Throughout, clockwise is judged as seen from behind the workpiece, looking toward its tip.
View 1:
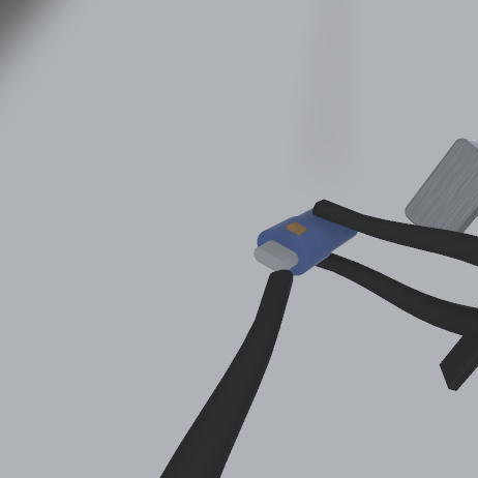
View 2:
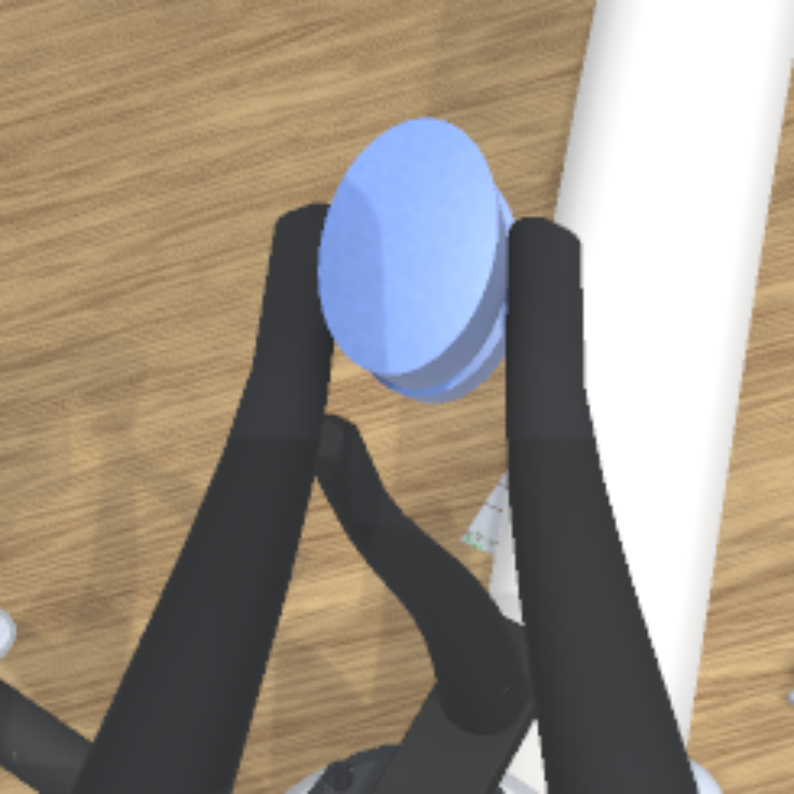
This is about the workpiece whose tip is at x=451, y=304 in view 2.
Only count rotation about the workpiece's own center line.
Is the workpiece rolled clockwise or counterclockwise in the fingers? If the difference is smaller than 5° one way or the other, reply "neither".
Clockwise

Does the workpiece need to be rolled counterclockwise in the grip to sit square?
Yes
